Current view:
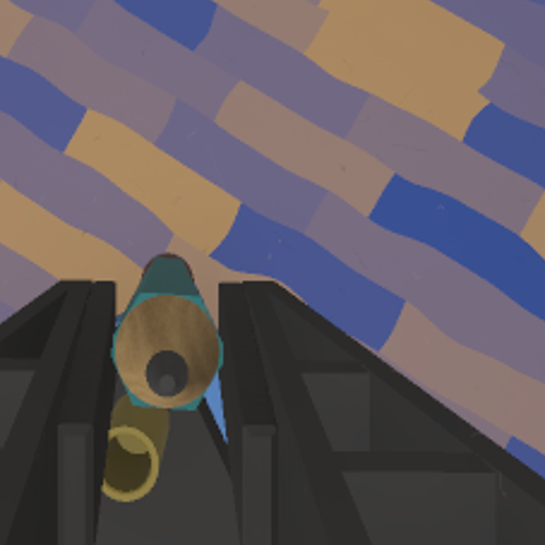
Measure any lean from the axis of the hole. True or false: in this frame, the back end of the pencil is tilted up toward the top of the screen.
True
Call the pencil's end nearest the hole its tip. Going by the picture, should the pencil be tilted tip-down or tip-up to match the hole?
tip-up
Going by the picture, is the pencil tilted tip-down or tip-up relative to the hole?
tip-down
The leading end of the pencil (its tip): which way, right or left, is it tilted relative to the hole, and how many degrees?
Left, 5°
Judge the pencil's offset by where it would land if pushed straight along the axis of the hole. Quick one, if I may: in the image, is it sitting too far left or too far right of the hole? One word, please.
right
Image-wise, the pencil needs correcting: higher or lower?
Lower
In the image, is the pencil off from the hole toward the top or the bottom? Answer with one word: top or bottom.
top
